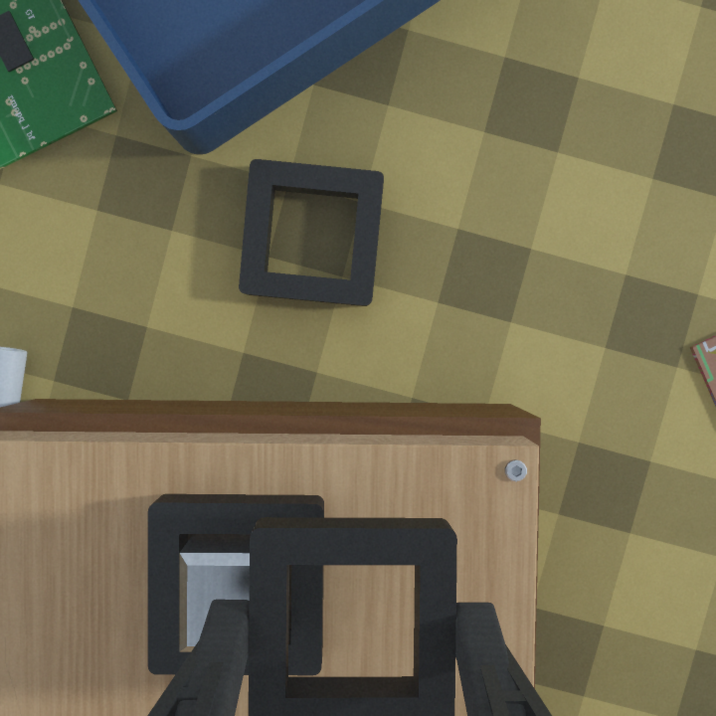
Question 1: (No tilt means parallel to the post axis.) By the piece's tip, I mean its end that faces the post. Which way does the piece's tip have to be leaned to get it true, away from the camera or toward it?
Toward

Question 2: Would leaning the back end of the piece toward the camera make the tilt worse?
Yes

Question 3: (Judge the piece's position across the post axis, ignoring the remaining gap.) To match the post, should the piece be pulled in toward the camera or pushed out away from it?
Pushed out

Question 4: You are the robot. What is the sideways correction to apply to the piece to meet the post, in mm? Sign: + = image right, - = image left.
-24.4 mm

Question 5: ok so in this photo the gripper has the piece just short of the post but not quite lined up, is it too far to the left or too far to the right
too far to the right
